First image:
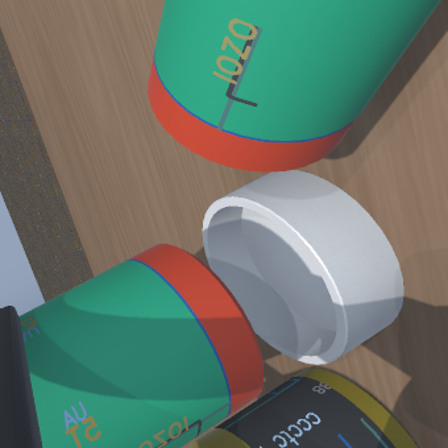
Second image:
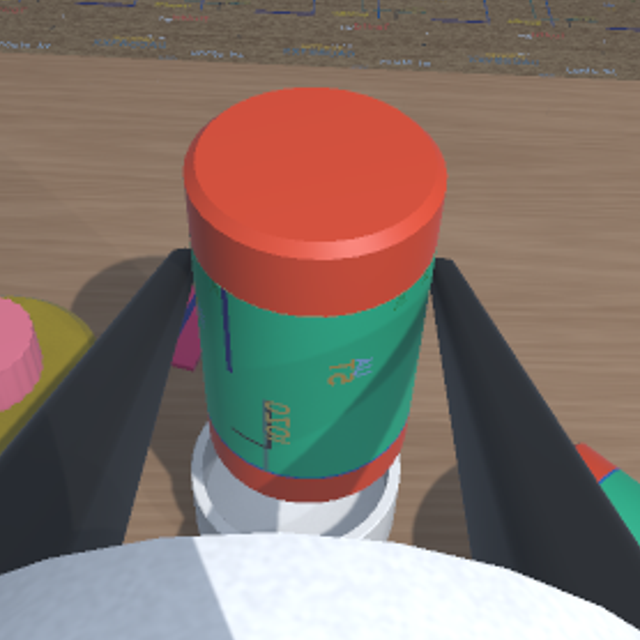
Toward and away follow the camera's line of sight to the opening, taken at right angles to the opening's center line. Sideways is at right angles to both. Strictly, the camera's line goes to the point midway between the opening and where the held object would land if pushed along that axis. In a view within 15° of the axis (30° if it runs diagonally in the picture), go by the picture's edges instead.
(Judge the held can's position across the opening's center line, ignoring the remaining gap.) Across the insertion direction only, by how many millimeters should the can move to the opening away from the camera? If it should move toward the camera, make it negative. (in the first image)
+5.5 mm
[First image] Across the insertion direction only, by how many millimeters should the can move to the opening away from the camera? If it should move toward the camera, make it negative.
+5.5 mm
